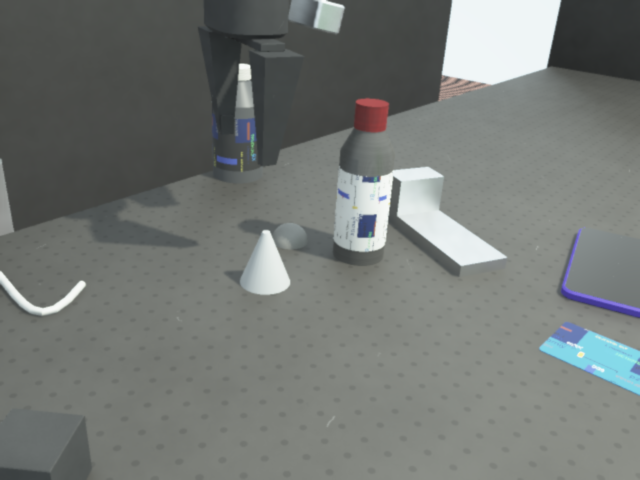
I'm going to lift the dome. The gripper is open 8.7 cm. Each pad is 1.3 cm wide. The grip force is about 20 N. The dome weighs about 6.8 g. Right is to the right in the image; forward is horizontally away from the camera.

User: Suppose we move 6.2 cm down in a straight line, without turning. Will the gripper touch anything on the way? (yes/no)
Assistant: no
